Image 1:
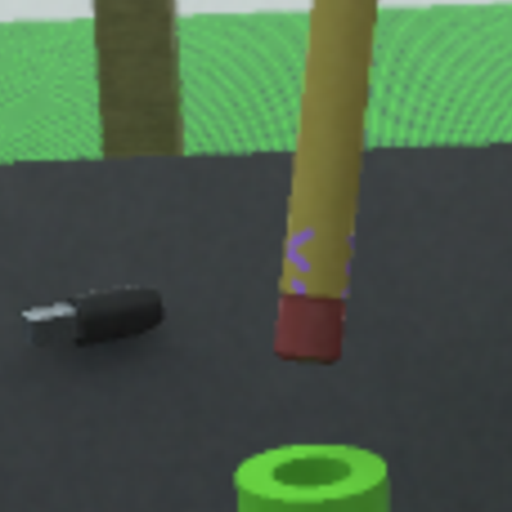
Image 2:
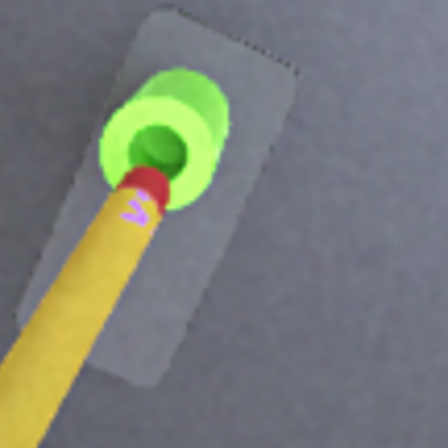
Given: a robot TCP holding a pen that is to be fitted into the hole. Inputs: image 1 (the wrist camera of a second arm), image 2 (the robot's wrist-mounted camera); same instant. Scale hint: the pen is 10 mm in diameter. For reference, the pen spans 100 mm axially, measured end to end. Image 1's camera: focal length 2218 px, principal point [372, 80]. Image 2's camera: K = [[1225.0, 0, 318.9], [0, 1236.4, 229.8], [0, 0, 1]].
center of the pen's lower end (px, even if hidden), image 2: [147, 187]
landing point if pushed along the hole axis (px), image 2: [158, 169]
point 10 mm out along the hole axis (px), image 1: [308, 408]
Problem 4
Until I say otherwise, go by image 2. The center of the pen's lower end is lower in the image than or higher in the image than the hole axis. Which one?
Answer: lower
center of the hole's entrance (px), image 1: [311, 471]
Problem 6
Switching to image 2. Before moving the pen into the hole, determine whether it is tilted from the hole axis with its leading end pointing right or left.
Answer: right
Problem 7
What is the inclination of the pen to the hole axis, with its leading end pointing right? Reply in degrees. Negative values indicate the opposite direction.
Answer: 9
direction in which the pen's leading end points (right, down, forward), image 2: [0.15, -0.49, 0.86]
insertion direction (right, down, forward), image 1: [0.04, 0.98, 0.20]
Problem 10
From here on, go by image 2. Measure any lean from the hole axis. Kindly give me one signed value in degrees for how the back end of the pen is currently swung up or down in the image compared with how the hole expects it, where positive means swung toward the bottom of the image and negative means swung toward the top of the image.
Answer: +15°
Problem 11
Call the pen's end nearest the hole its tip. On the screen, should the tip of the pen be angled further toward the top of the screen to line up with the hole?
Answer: No
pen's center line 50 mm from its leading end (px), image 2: [55, 342]
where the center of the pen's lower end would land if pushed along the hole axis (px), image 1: [311, 464]
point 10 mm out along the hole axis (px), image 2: [151, 164]
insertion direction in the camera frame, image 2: [-0.01, -0.25, 0.97]
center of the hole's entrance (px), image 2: [157, 154]
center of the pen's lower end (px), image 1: [306, 361]
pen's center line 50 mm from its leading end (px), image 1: [342, 30]
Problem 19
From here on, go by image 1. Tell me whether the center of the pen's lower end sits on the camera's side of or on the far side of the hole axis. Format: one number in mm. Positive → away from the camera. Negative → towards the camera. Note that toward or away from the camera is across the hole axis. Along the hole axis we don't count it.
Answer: 3
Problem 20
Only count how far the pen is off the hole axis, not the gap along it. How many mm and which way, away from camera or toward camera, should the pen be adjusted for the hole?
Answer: 3 mm toward the camera.
